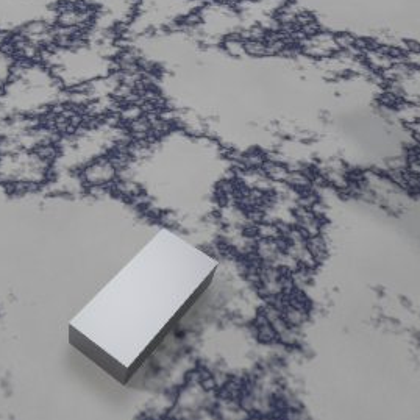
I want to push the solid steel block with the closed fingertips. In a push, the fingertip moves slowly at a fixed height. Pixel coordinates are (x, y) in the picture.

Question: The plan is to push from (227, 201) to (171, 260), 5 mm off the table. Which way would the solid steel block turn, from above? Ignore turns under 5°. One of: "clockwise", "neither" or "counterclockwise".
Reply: neither
